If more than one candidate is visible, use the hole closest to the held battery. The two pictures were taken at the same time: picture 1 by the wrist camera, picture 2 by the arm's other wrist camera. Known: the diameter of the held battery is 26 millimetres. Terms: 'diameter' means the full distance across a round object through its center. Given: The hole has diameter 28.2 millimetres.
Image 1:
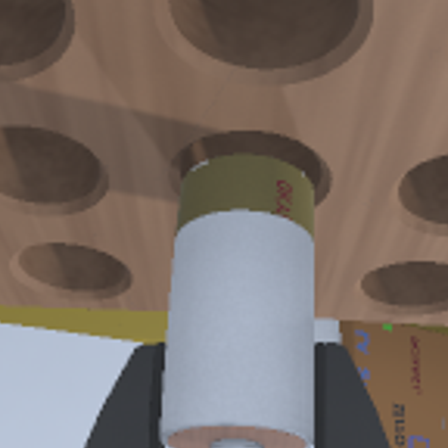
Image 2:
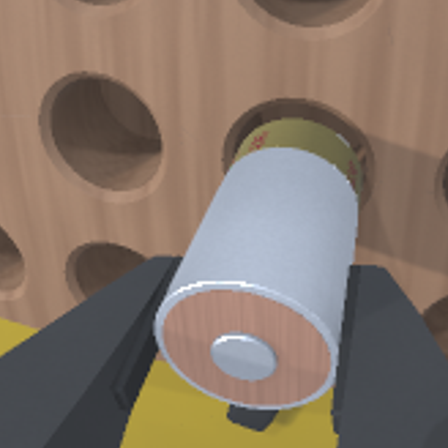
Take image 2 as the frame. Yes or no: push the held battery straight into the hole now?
Yes. It's lined up and straight, so push it straight in.
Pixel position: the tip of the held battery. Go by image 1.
(247, 192)
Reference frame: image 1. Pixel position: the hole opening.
(249, 181)
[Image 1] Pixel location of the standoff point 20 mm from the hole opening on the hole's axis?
(245, 270)
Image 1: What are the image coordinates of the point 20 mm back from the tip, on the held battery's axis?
(242, 283)
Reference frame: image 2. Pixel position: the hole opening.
(297, 168)
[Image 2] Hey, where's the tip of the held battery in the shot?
(298, 175)
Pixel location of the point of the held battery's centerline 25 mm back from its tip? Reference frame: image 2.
(275, 248)
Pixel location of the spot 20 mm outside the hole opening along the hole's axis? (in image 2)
(281, 223)
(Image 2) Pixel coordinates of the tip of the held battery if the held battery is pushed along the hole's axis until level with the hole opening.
(299, 168)
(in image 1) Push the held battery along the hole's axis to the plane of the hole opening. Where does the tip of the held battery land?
(247, 181)
